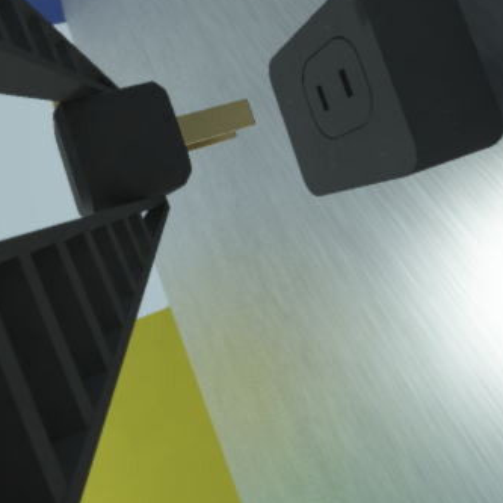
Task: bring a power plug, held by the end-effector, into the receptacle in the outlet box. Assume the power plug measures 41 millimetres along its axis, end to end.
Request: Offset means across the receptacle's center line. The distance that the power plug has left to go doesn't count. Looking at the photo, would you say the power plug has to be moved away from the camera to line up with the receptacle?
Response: Yes
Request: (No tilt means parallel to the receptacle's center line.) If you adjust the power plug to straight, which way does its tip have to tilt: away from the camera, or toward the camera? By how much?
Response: Toward the camera, 2.7 degrees
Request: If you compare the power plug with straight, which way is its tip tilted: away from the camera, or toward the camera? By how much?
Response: Away from the camera, 2.7 degrees
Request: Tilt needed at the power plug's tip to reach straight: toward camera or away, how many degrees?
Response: Toward, 2.7°
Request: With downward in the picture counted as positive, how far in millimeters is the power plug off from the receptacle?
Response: +1.2 mm
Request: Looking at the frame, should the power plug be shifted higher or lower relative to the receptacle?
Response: Higher
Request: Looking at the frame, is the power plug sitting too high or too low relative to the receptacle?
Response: Too low
